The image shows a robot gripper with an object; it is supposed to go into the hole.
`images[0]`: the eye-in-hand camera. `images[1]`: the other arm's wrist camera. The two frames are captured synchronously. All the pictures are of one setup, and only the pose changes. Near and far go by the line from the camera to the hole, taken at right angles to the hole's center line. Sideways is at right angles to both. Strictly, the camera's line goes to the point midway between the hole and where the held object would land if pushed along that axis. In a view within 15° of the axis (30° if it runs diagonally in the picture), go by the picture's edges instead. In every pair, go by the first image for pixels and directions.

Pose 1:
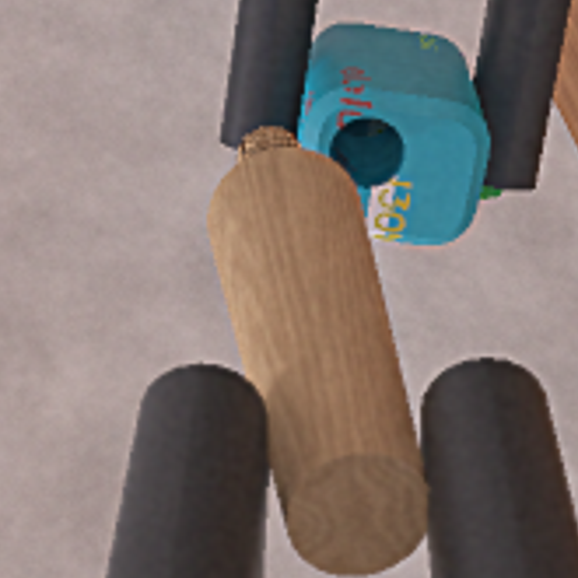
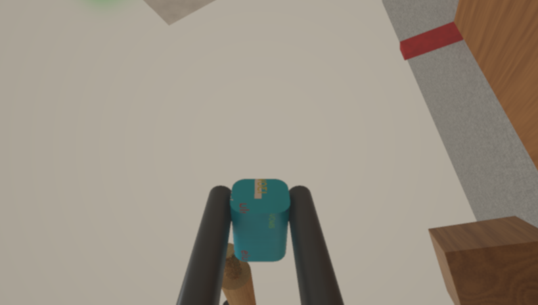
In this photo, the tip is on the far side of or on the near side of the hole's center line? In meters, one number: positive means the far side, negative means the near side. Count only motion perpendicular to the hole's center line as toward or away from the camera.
-0.0004
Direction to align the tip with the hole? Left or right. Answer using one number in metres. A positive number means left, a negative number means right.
-0.0142
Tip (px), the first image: [269, 157]
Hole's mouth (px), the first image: [367, 153]

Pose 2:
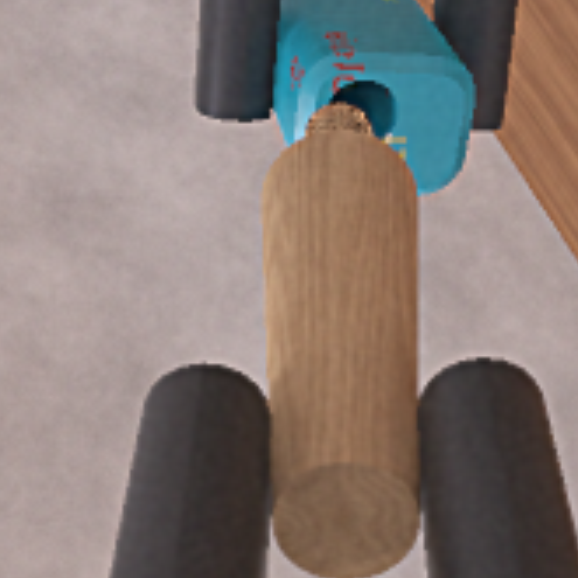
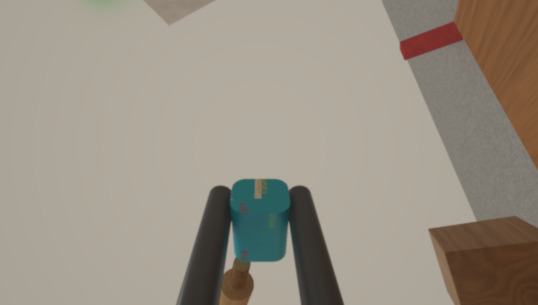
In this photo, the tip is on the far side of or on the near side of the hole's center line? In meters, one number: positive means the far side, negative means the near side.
-0.0038
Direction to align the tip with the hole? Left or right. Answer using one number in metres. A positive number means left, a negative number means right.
-0.0044
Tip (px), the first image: [338, 133]
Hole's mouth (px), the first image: [362, 114]

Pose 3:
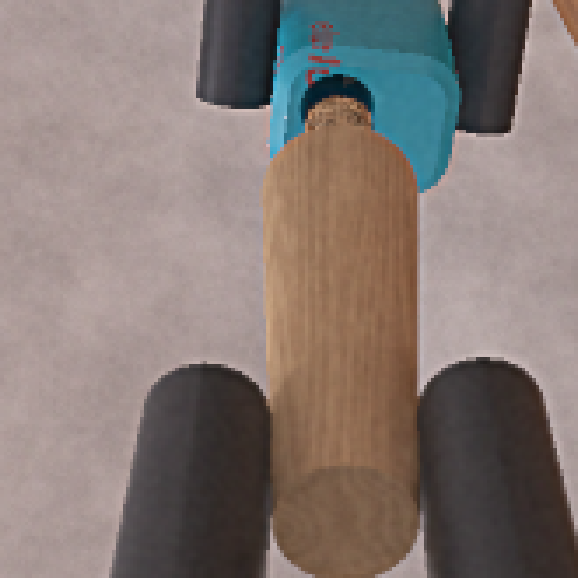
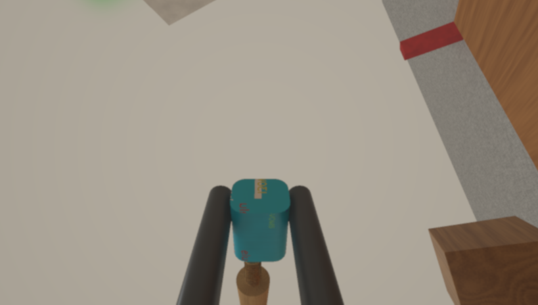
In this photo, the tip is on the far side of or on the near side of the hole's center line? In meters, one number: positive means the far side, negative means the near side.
-0.0001
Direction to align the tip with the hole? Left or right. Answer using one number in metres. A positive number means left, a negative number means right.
+0.0001
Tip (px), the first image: [338, 126]
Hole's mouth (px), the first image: [337, 109]

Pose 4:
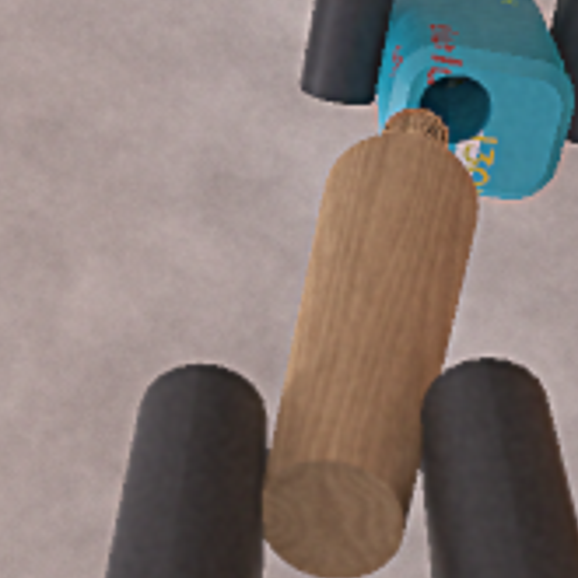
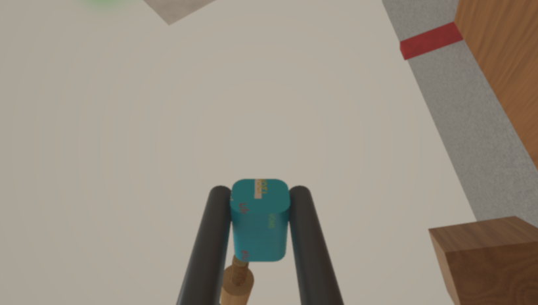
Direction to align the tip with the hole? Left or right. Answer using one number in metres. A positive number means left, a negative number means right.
-0.0065
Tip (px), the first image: [415, 137]
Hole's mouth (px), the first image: [454, 109]

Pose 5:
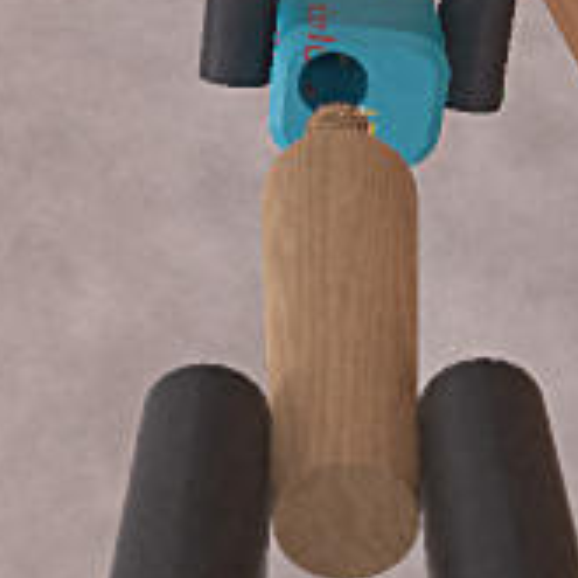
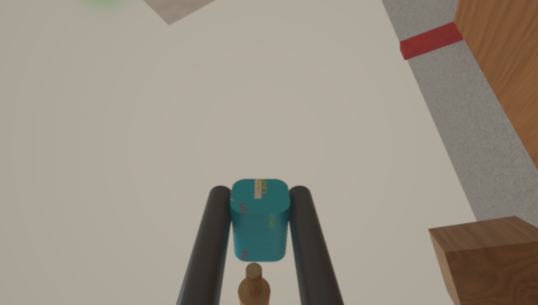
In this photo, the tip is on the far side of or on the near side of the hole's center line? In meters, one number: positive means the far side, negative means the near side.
0.0000
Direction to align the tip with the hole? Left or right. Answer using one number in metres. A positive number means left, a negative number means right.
+0.0006
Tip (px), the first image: [338, 133]
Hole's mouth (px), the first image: [333, 84]
